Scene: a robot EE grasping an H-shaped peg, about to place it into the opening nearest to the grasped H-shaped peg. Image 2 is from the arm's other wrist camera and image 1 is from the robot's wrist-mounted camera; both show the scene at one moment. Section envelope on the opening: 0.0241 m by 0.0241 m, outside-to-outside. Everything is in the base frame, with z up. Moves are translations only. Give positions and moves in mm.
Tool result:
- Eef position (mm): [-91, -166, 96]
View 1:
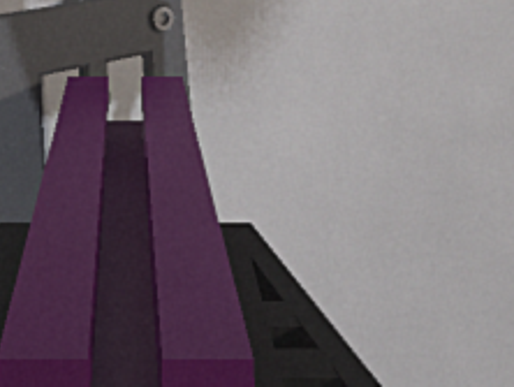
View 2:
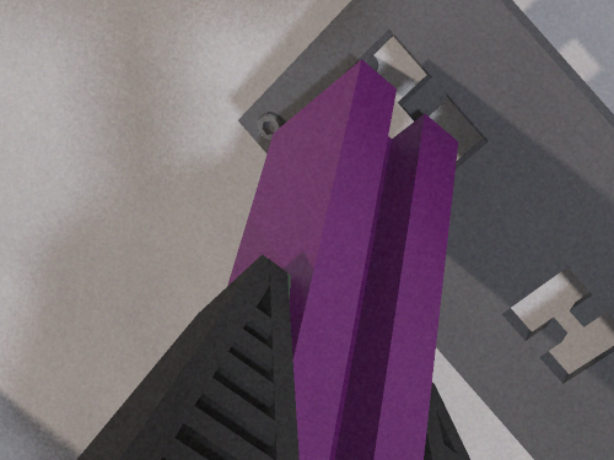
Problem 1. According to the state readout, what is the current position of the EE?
[-91, -166, 96]
